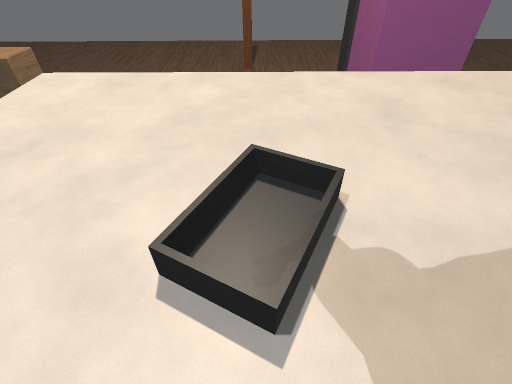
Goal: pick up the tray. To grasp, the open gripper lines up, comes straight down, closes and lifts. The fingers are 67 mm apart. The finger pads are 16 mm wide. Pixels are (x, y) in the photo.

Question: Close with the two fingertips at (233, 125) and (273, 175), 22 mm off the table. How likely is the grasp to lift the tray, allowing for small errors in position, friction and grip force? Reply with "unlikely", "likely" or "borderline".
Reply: borderline
